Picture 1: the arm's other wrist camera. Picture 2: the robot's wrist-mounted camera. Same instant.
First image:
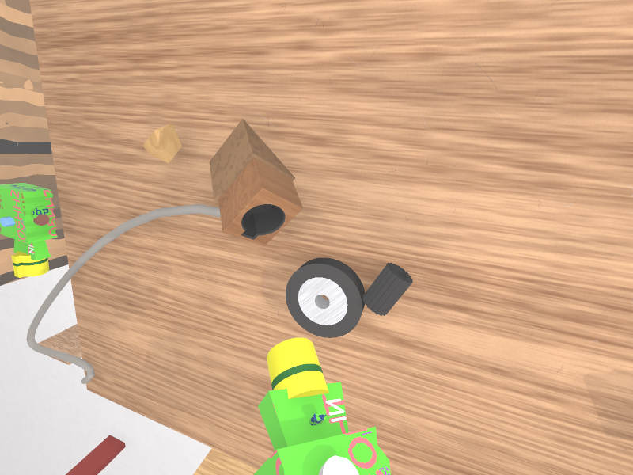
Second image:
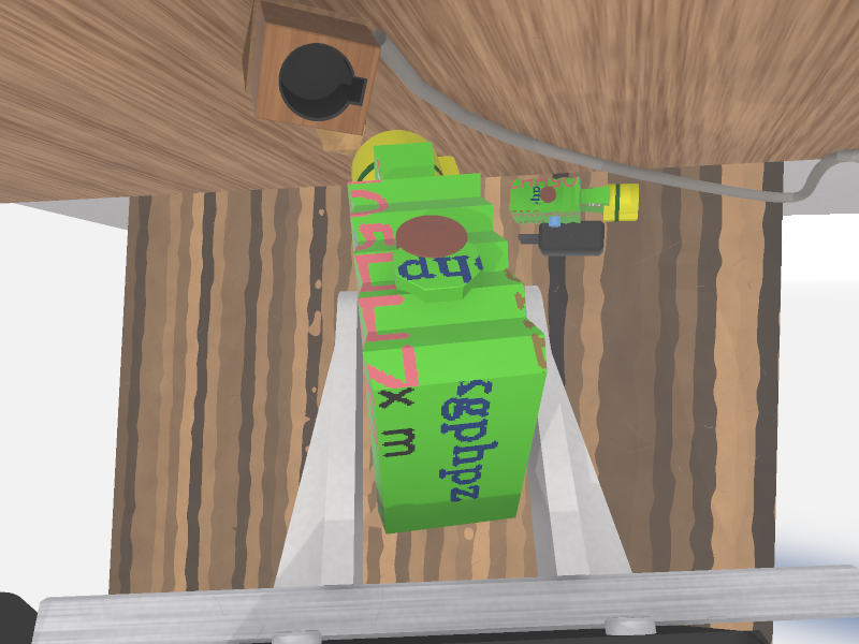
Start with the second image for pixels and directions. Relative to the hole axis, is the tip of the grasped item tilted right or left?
Right
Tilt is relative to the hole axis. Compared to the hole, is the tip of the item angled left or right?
Right.
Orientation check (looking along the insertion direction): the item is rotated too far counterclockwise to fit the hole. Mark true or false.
True
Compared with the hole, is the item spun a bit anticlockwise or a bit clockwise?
anticlockwise
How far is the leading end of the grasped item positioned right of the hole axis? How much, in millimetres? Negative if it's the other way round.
8.7
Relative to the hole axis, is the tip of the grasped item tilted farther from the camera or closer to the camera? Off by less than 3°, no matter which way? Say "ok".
ok
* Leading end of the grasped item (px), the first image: x=290, y=350
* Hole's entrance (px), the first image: x=263, y=220
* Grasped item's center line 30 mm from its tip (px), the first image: x=314, y=443
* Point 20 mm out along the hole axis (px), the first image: x=272, y=252
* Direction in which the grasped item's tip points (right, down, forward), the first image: [-0.30, -0.63, 0.72]
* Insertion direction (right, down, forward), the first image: [-0.29, -0.72, 0.63]
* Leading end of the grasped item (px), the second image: x=395, y=169
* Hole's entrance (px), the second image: x=317, y=83
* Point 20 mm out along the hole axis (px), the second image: x=327, y=110
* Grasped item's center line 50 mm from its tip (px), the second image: x=431, y=343
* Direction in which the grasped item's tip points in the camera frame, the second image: [-0.14, -0.69, 0.71]
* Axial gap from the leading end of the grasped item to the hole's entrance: 59.9 mm
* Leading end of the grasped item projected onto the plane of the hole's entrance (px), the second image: x=347, y=73
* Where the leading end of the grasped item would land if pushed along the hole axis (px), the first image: x=261, y=232
